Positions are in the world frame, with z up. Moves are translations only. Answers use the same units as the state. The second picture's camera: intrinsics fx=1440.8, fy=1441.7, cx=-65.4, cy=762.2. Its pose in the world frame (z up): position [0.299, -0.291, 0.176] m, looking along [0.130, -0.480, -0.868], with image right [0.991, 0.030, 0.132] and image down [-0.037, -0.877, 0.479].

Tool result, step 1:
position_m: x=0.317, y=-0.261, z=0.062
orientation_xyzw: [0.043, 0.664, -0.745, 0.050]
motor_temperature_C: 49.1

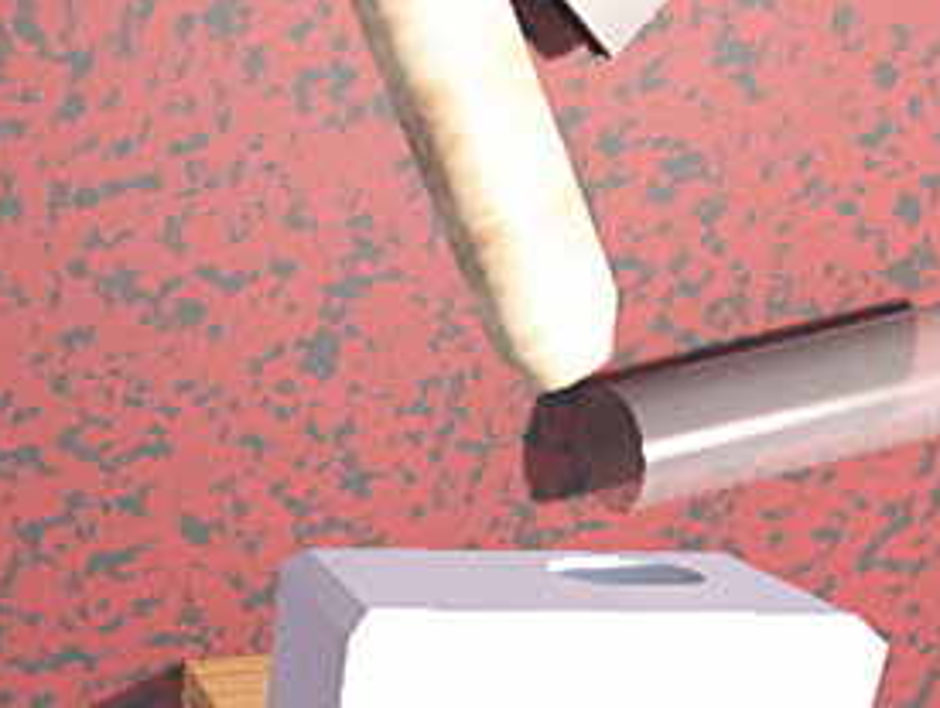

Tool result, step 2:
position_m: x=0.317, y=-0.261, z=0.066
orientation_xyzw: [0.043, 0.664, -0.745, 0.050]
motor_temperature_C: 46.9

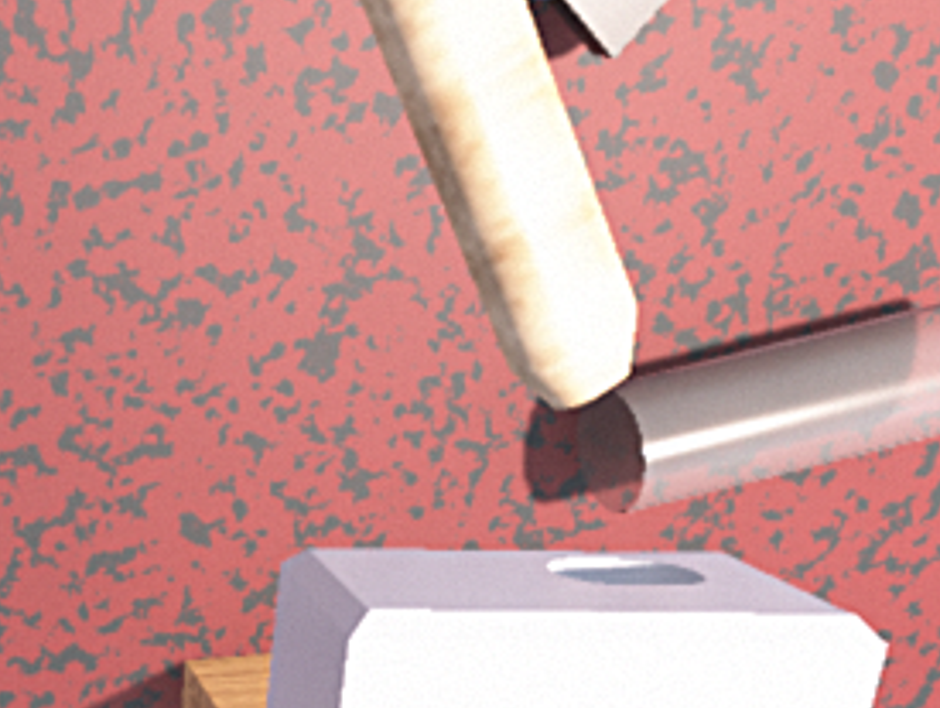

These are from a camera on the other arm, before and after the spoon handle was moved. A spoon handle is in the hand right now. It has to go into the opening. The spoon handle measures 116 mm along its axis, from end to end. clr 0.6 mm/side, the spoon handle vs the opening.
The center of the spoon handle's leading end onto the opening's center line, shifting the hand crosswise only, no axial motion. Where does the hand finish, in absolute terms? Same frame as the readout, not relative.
x=0.319, y=-0.260, z=0.071
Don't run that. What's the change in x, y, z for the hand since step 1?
x=0.000, y=0.000, z=0.004
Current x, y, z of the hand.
x=0.317, y=-0.261, z=0.066
